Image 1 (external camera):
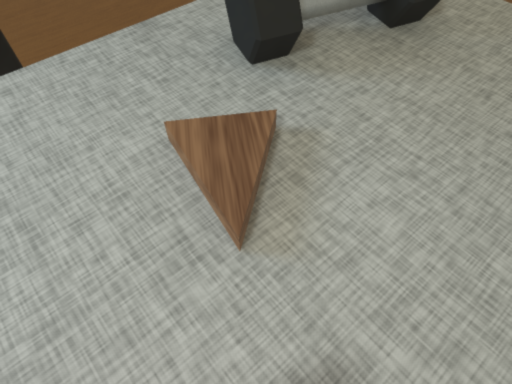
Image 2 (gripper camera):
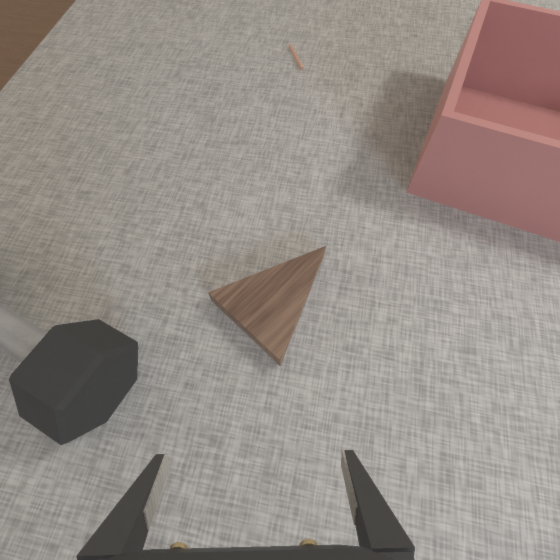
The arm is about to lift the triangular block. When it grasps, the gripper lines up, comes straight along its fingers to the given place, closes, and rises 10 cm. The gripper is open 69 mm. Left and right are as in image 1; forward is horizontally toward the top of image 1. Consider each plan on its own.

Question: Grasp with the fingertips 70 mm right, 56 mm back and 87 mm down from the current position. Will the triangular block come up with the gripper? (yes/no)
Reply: no

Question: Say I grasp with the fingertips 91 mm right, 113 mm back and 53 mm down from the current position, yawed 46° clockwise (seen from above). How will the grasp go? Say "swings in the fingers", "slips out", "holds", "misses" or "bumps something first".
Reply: misses
